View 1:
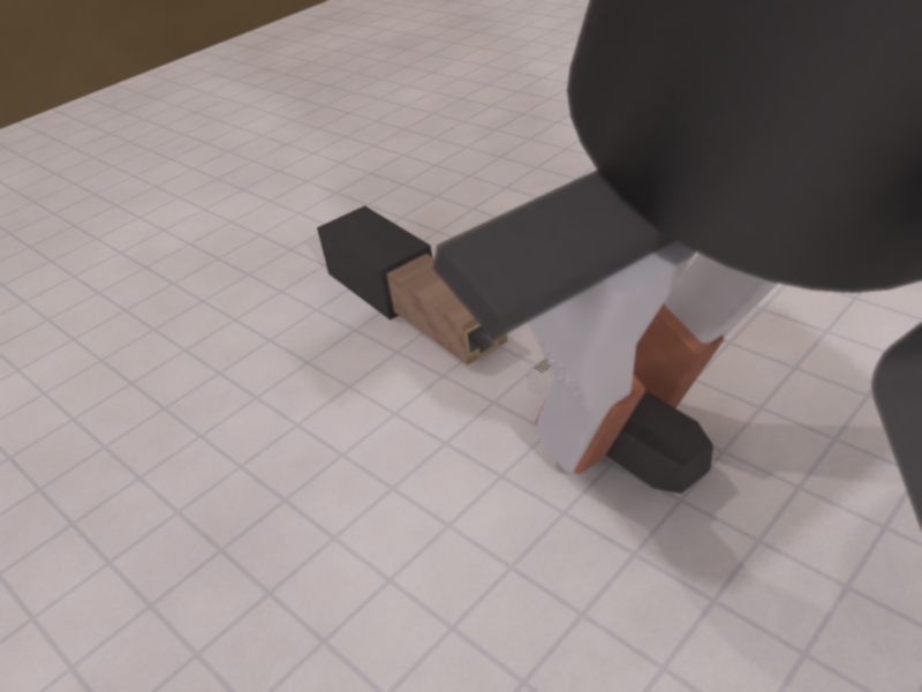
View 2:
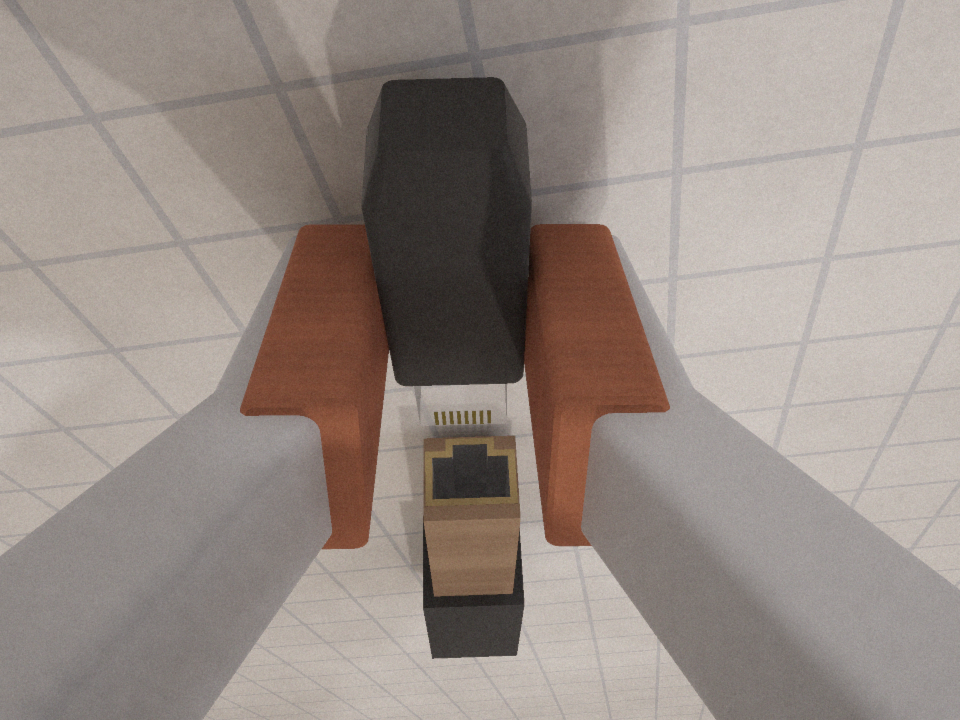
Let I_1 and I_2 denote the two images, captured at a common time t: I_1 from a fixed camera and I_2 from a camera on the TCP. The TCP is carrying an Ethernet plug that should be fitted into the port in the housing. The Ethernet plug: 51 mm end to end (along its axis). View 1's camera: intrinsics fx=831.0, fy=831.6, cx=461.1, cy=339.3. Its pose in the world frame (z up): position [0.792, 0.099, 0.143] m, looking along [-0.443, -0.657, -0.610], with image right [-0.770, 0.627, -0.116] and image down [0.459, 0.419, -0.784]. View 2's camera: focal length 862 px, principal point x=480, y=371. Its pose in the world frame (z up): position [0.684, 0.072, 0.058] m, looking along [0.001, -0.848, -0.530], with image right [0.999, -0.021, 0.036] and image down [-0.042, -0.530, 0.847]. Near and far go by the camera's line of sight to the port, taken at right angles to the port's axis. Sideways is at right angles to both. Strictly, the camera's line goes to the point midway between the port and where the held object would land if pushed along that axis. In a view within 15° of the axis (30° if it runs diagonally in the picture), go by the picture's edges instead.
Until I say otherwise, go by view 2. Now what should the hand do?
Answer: Shift the Ethernet plug 0.08 cm to the right. Then slide it straight in.
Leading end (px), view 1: x=542, y=369
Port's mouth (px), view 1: x=485, y=333
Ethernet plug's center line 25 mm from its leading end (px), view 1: x=612, y=414
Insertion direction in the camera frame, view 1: [-0.61, -0.43, 0.67]
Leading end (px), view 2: x=463, y=404
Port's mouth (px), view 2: x=470, y=477
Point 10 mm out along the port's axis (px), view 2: x=470, y=448
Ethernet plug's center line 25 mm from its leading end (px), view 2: x=455, y=293
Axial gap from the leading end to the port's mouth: 2.32 cm
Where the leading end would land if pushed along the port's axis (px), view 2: x=465, y=477
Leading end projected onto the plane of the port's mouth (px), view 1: x=487, y=332
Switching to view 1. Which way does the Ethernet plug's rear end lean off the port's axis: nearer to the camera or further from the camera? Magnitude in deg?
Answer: 1 degree further
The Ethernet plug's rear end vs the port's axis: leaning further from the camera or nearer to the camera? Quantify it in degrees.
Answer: 1 degree further
